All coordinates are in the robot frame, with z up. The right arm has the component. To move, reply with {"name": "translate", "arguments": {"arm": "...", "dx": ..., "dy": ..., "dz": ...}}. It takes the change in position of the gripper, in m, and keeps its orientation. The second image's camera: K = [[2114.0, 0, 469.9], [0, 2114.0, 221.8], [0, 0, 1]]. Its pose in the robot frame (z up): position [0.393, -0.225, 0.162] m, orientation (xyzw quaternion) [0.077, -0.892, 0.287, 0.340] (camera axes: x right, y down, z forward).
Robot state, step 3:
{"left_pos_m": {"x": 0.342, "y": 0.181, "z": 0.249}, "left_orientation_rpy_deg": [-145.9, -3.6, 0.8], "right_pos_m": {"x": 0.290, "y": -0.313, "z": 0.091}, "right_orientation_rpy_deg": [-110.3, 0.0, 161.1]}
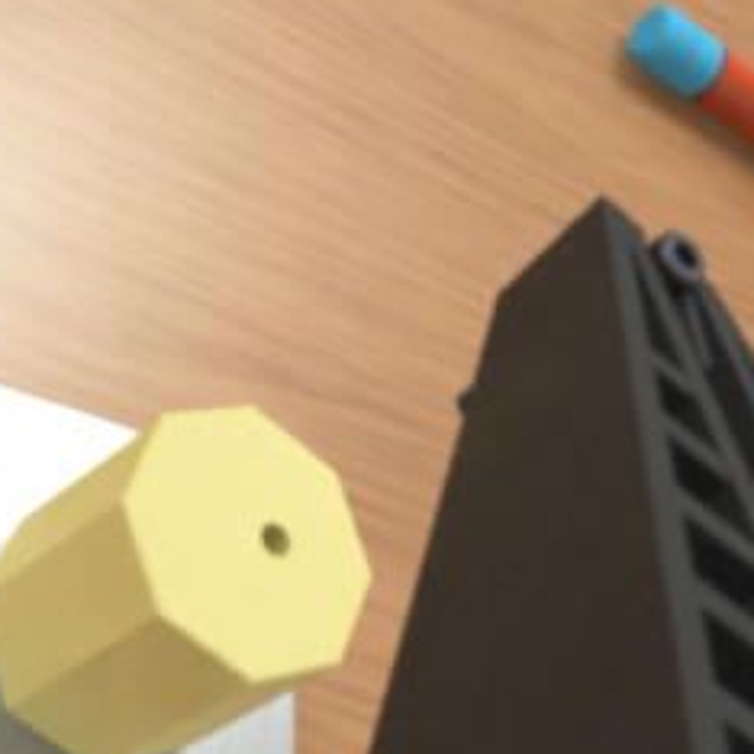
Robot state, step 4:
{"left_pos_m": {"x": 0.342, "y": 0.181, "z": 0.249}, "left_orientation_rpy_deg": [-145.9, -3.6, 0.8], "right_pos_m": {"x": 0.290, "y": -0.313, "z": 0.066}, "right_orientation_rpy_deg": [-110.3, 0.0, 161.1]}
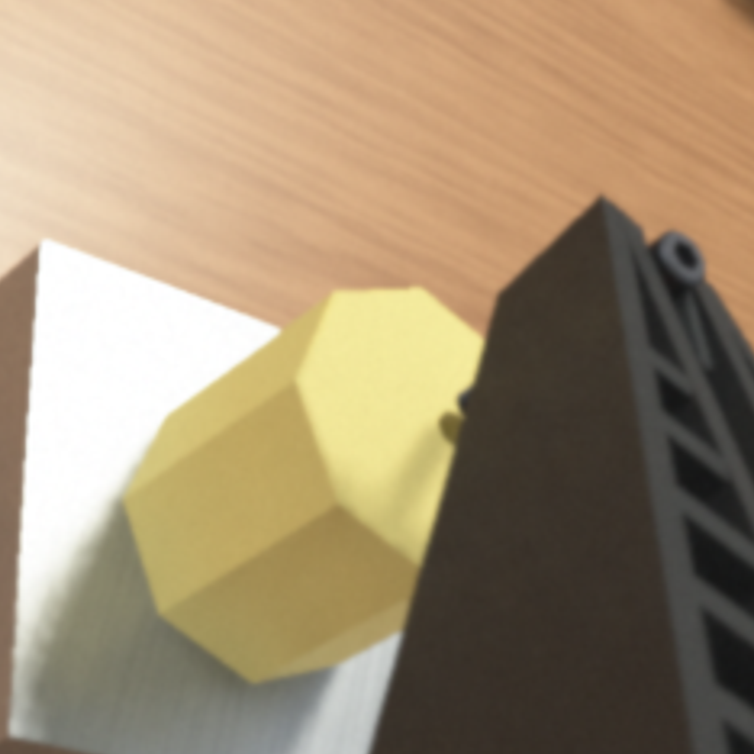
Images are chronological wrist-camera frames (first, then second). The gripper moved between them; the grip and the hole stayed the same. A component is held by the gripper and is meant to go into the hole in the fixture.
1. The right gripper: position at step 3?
{"x": 0.290, "y": -0.313, "z": 0.091}
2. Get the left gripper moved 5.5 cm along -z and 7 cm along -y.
{"name": "translate", "arguments": {"arm": "left", "dx": 0.000, "dy": -0.070, "dz": -0.055}}
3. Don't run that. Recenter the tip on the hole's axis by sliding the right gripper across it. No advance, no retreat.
{"name": "translate", "arguments": {"arm": "right", "dx": -0.001, "dy": 0.000, "dz": 0.000}}
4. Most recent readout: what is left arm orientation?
[-145.9, -3.6, 0.8]
